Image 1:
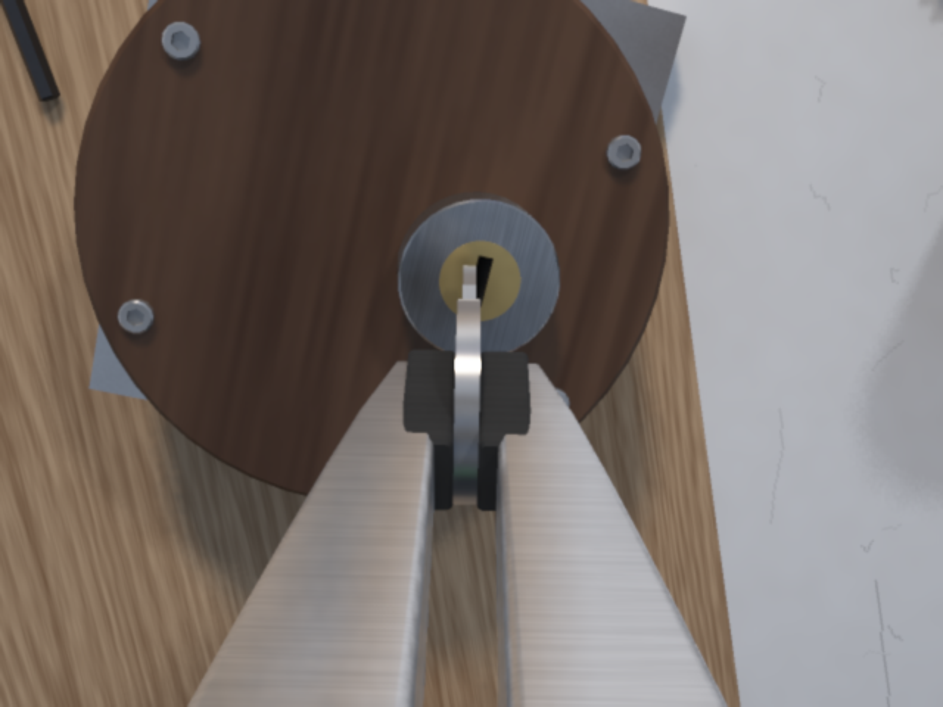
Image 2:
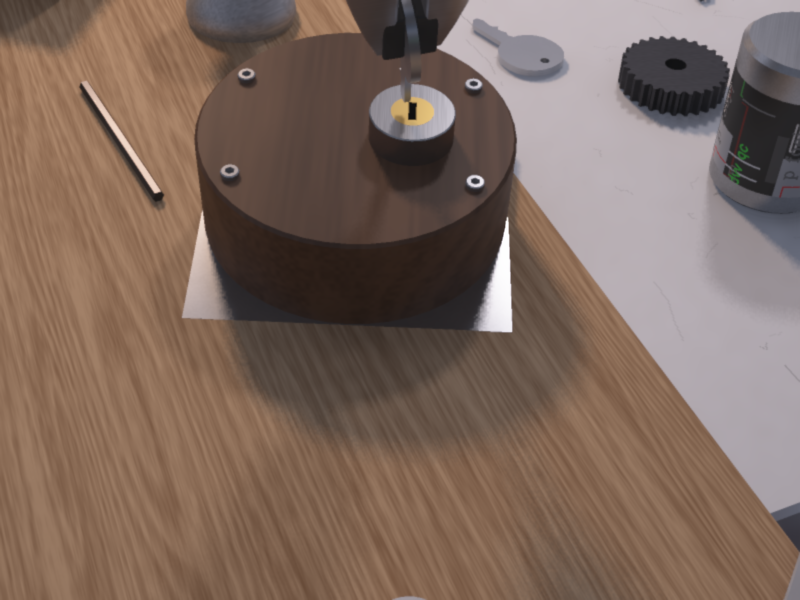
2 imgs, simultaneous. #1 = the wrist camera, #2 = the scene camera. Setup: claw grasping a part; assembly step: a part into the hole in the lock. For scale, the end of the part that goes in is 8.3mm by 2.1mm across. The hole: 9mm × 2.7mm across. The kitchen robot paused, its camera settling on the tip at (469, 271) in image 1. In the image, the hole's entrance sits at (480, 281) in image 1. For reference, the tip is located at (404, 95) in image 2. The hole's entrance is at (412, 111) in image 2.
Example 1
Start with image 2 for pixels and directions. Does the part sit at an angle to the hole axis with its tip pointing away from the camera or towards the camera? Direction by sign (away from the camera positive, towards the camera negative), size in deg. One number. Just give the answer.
20
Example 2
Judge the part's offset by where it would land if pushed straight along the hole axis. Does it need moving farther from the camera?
No.
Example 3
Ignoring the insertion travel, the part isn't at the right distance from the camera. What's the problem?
It's too far from the camera.
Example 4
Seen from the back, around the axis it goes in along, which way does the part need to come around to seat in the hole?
Clockwise
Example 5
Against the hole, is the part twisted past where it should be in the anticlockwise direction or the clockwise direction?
anticlockwise
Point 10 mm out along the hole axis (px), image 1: (485, 293)
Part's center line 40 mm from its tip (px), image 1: (466, 421)
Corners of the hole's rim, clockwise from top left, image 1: (478, 255), (493, 258), (481, 307), (466, 304)
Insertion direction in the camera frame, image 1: [-0.09, -0.27, 0.96]
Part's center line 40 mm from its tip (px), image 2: (407, 26)
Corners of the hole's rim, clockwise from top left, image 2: (408, 102), (416, 102), (416, 120), (407, 120)
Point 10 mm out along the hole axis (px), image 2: (413, 87)
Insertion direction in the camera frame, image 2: [-0.03, 0.65, 0.76]
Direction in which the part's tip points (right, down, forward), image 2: [-0.01, 0.36, 0.93]
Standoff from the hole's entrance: 4.7 mm
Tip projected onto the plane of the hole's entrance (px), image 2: (404, 106)
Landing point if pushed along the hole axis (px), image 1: (467, 266)
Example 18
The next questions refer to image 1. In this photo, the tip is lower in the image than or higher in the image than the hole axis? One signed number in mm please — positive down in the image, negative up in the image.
-2.7
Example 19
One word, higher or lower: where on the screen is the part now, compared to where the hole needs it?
higher
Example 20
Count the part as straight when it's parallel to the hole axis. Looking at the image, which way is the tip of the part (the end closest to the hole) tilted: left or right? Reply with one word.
right
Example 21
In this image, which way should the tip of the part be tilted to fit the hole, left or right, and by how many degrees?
Left, 5 degrees
